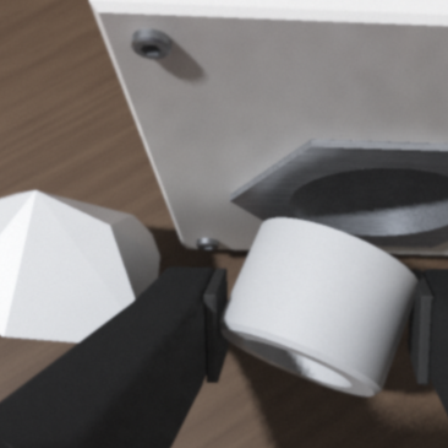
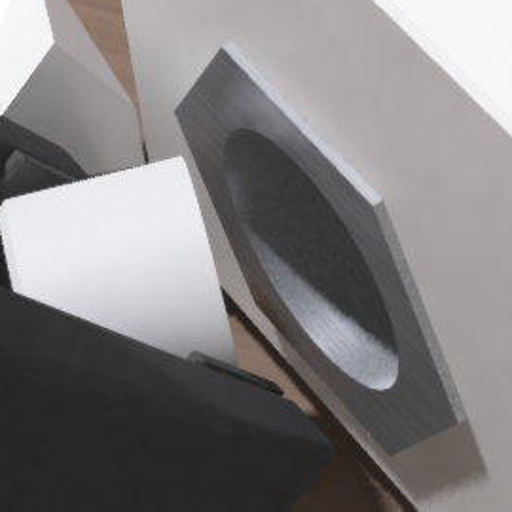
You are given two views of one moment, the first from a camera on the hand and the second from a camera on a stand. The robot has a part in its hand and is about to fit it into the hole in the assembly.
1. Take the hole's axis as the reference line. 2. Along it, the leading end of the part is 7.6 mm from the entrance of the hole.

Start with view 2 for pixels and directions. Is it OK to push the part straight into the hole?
Not yet. Swing the part's tail end 17 degrees down in the image and 13 degrees closer to the camera, pivoting on its leading end. Shift the part 2.4 mm down in the image and 8.4 mm closer to the camera. Then guide it straight in.
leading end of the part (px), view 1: x=339, y=259
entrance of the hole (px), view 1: x=381, y=205
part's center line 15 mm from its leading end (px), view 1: x=305, y=341
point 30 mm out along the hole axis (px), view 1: x=384, y=390
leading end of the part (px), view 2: x=214, y=289
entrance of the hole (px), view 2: x=308, y=259
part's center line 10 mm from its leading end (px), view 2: x=117, y=315
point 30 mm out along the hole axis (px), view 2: x=48, y=419
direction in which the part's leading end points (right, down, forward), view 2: [0.94, -0.23, 0.24]
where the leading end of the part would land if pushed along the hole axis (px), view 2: x=275, y=252
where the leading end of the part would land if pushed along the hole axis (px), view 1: x=339, y=216
